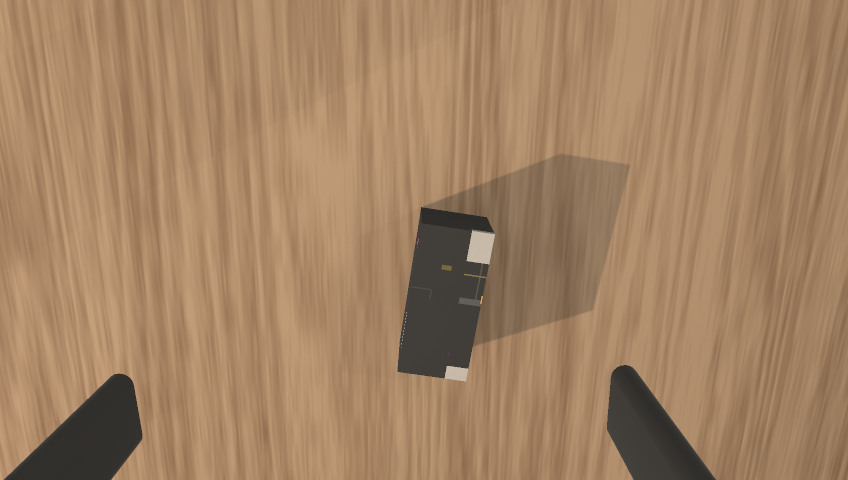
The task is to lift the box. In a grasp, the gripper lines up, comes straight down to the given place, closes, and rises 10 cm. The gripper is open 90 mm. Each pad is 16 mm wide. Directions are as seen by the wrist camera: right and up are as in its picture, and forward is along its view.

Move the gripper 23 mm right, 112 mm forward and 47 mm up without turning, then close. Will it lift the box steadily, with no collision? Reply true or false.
false

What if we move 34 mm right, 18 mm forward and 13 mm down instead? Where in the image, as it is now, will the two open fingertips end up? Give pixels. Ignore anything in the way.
[333, 442] and [736, 435]

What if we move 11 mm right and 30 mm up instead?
[198, 254] and [666, 246]

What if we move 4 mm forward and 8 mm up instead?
[150, 359] and [600, 352]

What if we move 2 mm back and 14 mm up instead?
[133, 336] and [611, 328]
